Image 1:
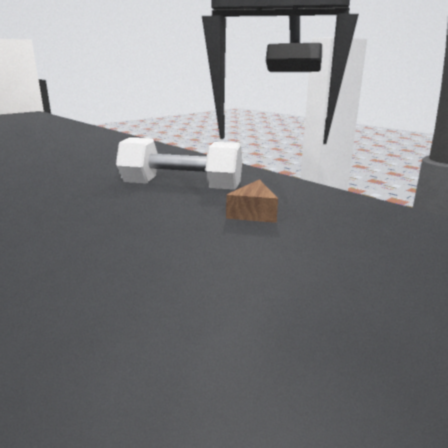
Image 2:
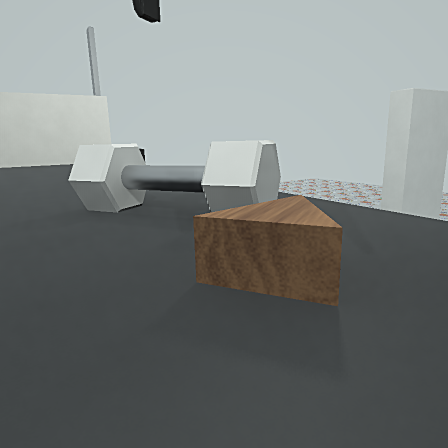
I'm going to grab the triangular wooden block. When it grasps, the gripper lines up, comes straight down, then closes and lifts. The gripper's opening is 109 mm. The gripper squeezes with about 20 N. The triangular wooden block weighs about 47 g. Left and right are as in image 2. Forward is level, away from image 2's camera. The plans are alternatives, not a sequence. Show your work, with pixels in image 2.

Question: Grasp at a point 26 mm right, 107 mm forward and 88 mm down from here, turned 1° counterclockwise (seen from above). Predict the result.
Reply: Open fingertips: (228, 208) and (402, 219)
Their height above the table: 19 mm
Way in: clear.
Between the pads: nothing. They close 5 mm to the side of it.
Answer: The fingers miss it, and close on air.

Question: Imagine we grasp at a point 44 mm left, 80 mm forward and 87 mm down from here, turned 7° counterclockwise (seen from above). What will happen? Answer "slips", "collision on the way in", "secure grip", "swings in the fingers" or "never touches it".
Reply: Open fingertips: (112, 220) and (291, 231)
Their height above the table: 19 mm
Way in: a finger hits the triangular wooden block at (290, 209).
Answer: collision on the way in
